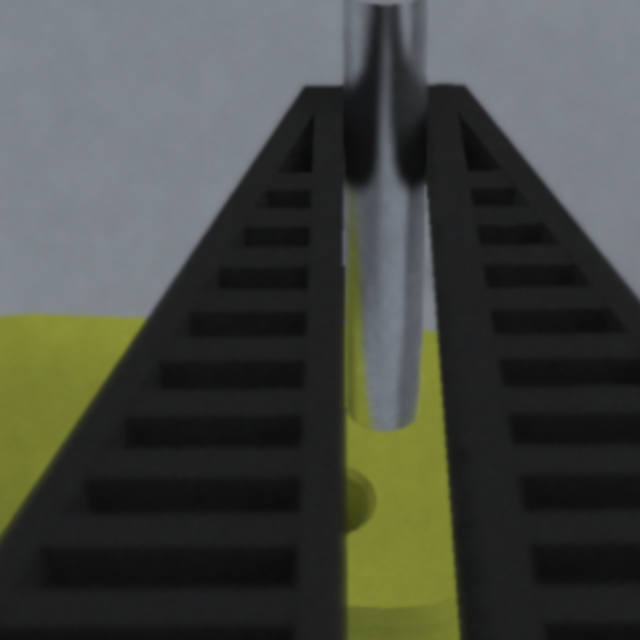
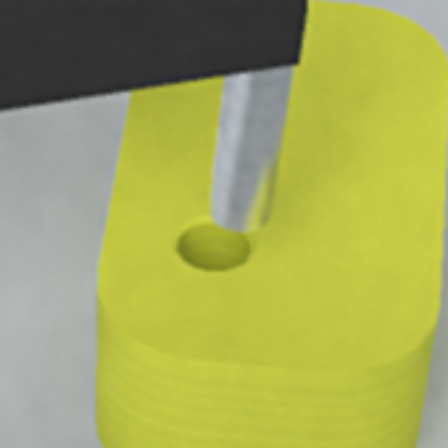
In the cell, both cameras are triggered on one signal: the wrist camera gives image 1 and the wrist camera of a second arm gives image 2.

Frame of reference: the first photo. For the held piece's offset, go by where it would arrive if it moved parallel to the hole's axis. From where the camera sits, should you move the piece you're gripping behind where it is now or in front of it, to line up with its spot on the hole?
In front
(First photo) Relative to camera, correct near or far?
Near
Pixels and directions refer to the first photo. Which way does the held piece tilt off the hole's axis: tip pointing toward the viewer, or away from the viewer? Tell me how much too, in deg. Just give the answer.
3 deg toward
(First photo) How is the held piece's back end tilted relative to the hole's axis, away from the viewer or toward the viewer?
away
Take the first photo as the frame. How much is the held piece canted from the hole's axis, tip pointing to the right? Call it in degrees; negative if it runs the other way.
0
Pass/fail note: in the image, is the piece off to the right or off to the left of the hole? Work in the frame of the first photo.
Off to the right
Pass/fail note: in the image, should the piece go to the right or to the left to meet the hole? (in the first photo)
To the left
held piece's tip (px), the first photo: (383, 406)
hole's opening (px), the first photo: (326, 500)
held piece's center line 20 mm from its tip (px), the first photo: (384, 220)
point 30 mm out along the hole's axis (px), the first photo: (317, 239)
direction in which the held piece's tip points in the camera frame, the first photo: [0.01, 0.85, 0.53]
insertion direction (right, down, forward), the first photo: [0.02, 0.82, 0.57]
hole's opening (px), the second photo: (213, 242)
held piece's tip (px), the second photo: (239, 210)
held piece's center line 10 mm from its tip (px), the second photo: (250, 135)
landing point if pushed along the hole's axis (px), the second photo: (234, 277)
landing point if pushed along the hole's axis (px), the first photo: (384, 481)
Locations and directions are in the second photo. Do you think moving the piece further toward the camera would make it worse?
Yes
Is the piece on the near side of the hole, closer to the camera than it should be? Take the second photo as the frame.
Yes
